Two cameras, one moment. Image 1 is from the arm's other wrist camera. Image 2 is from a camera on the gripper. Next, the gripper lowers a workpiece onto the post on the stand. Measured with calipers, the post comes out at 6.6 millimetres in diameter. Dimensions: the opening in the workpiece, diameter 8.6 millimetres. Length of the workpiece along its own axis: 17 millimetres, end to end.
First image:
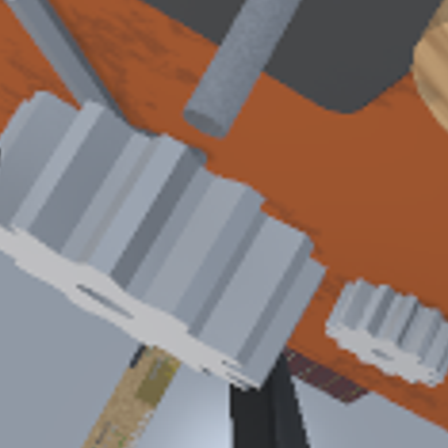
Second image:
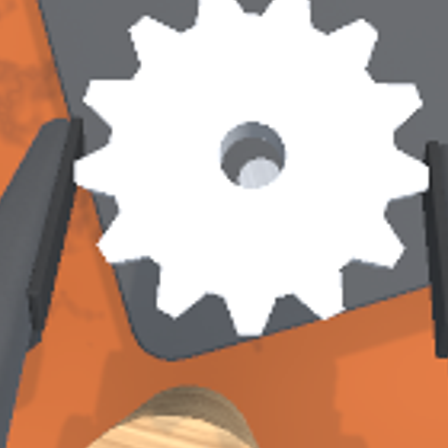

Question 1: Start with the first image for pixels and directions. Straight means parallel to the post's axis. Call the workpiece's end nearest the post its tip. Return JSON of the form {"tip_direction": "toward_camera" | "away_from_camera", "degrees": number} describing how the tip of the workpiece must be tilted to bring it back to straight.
{"tip_direction": "away_from_camera", "degrees": 3}
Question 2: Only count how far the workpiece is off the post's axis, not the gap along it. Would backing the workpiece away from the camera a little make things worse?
Yes
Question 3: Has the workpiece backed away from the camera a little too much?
Yes
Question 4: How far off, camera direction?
2.1 mm too far from the camera.
